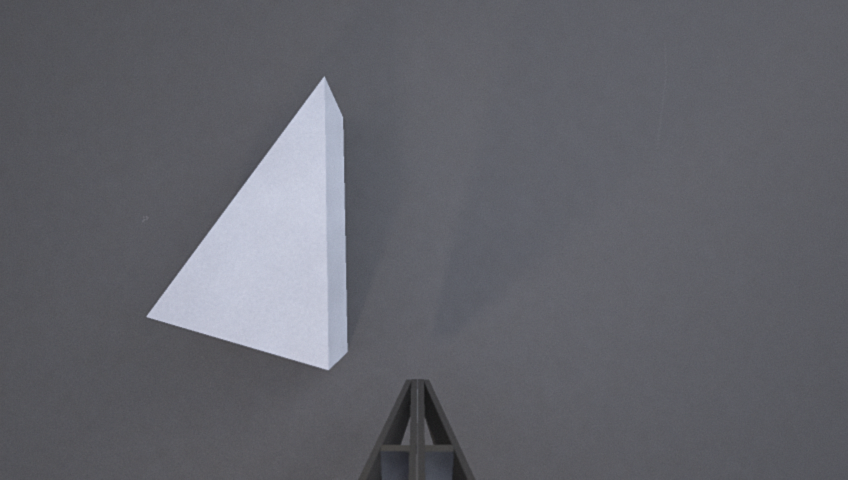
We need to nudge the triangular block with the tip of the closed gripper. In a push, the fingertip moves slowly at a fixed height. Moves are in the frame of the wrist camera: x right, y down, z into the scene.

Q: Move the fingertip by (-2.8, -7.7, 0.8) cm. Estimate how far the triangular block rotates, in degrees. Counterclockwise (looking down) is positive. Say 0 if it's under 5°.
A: 10
